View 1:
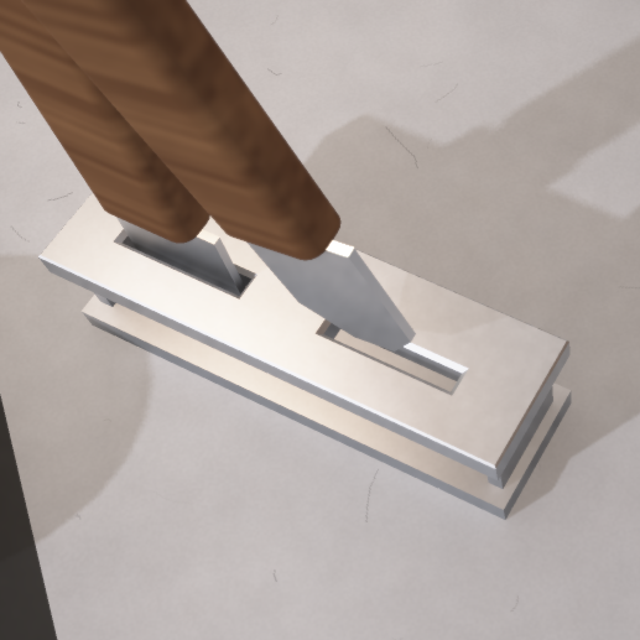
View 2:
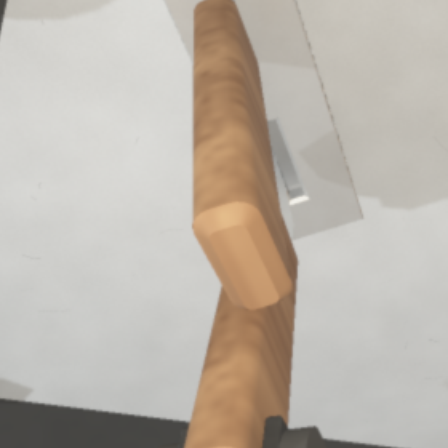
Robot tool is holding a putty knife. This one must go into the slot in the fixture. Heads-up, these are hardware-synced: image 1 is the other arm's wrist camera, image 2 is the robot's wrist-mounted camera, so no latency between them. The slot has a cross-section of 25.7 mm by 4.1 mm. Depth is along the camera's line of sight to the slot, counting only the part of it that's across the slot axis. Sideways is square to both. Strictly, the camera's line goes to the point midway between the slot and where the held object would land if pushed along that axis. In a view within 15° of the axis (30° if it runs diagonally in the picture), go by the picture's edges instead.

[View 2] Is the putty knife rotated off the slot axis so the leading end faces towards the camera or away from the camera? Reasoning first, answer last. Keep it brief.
Leading end at (278, 171)
50 mm back along its center line: (263, 280)
If it were straight, that would be at (300, 313)
The difference has a component of 34.7 px towards the camera
At about 3.54 px/mm, that's 34.7 / 3.54 = 9.8 mm
Its back end leans asin(9.8 / 50) = 11° that way, so its leading end points away from the camera
=> Away

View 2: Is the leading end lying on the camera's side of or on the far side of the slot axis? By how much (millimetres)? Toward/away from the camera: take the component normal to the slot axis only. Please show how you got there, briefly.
View 2: leading end at (278, 171), slot at (284, 163)
View 1: leading end at (375, 342), slot at (391, 351)
Let g be the gap along the axis, d the offset away from view 2's camera, and s the offset to the right in view 2
s ≈ -1.8 mm
In view 2 it looks 1.7 mm out along the axis: 0.57 g + 0.82 d + 0.01 s = 1.7
In view 1 it looks 2.2 mm out along the axis: 0.51 g - 0.71 d + 0.48 s = 2.2
Solving: g = 4.5 mm, d = -1.1 mm
=> Camera's side, 1.1 mm
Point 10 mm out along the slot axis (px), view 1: (381, 321)
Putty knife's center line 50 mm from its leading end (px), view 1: (222, 150)
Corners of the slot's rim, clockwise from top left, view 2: (260, 126), (276, 121), (305, 197), (291, 201)
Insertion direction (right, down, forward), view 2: [-0.18, -0.63, 0.75]
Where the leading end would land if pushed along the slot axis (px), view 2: (276, 161)
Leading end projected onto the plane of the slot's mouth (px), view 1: (379, 355)
